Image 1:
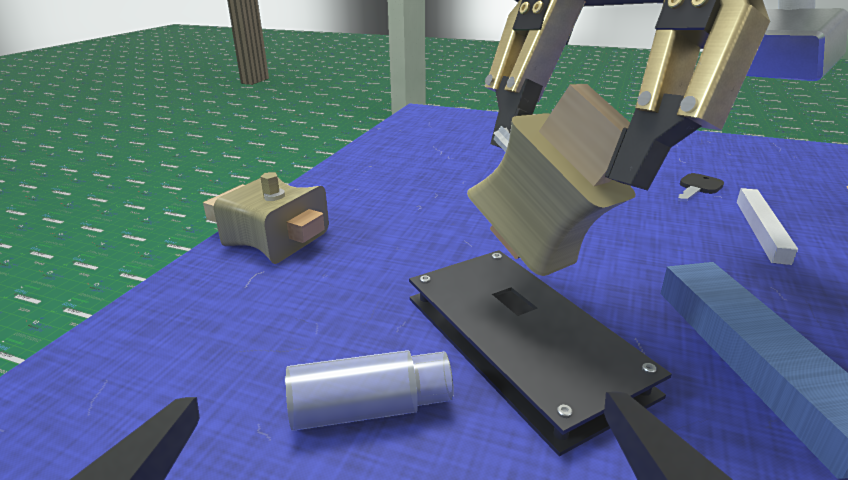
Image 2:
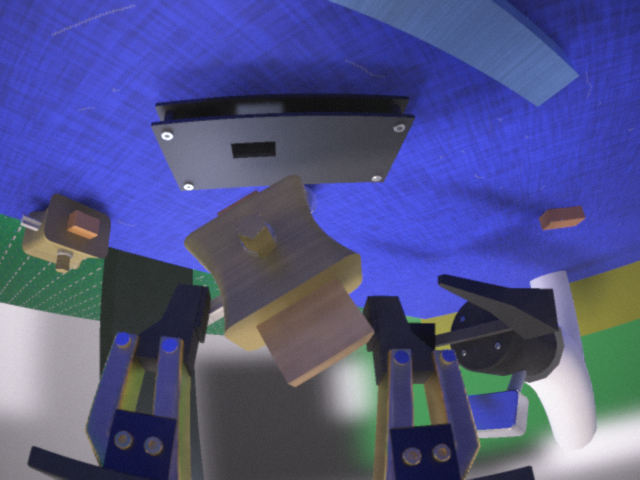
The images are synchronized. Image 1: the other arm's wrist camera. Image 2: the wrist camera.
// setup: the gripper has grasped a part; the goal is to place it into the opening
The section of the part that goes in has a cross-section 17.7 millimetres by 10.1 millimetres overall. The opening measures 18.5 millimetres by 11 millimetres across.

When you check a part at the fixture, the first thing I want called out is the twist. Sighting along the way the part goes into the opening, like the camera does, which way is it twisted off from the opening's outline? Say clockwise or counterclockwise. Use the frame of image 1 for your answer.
counterclockwise

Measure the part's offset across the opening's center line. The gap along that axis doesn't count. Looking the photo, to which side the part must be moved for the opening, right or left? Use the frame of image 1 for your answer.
Right

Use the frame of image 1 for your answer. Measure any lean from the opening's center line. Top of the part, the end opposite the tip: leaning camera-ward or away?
Camera-ward

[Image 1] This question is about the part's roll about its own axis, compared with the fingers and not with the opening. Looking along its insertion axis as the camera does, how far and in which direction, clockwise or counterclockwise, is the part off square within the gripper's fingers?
It's 16° counterclockwise off square in the fingers.

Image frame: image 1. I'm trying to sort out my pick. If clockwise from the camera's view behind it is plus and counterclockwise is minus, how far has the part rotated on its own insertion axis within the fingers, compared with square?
-16°

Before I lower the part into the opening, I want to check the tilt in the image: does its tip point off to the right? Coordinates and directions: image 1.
No

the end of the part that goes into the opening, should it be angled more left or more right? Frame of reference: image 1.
right

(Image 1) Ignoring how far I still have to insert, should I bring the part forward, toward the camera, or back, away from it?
I should bring it forward.

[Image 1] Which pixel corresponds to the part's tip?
(509, 241)

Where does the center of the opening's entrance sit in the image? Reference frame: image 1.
(514, 301)

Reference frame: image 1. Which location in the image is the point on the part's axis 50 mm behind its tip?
(578, 150)

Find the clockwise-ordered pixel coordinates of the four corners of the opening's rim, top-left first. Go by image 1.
(491, 294), (511, 287), (538, 308), (517, 316)

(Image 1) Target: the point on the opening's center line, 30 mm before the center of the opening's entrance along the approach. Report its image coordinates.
(519, 240)

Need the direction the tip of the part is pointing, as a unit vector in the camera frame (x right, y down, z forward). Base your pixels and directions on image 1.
[-0.39, 0.66, 0.64]

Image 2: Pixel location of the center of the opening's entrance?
(253, 150)

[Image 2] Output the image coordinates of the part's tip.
(240, 208)

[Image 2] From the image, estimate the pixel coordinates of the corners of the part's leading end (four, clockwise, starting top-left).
(217, 212), (255, 190), (262, 204), (226, 225)

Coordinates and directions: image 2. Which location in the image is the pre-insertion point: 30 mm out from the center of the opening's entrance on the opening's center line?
(254, 214)

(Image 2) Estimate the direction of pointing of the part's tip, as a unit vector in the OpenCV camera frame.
[-0.51, -0.72, 0.47]

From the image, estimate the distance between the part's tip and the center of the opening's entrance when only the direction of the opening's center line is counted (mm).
27 mm

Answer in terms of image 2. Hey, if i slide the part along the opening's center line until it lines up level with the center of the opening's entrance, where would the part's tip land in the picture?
(241, 151)

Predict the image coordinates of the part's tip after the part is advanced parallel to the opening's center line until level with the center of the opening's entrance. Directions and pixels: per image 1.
(505, 295)

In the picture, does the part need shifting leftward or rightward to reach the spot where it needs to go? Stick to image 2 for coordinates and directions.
It needs shifting rightward.

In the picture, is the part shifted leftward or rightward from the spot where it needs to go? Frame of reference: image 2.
It's shifted leftward.
